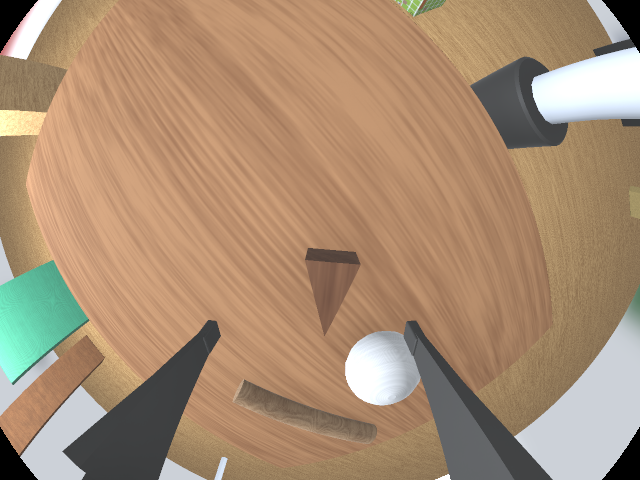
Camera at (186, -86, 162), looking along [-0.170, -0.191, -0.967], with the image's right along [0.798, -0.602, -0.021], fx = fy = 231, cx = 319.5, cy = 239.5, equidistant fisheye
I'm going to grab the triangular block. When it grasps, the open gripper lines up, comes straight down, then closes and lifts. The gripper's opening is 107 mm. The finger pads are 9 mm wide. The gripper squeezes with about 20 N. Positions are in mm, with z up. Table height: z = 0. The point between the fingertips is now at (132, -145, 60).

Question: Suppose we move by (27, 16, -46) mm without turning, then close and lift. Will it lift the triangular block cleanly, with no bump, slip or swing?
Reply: Yes.

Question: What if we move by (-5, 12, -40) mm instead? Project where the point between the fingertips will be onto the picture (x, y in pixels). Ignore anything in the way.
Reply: (295, 290)

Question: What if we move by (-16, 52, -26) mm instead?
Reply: (240, 262)

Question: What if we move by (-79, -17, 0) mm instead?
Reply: (239, 391)

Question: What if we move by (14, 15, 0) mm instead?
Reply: (312, 303)

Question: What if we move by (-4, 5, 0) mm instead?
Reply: (298, 331)

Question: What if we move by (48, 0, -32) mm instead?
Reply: (373, 264)

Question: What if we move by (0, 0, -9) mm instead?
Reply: (310, 324)

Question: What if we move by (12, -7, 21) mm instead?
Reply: (336, 357)
